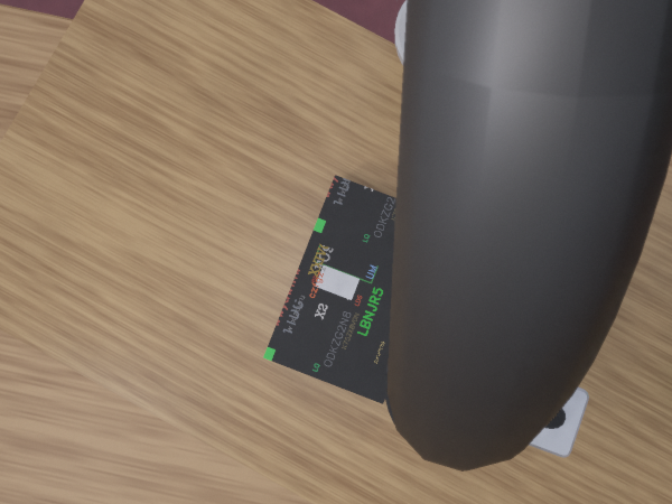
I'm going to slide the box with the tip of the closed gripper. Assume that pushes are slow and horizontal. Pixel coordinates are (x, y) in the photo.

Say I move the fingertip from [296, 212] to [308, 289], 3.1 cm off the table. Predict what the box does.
It slides, and turns counterclockwise by about 10° (seen from above).
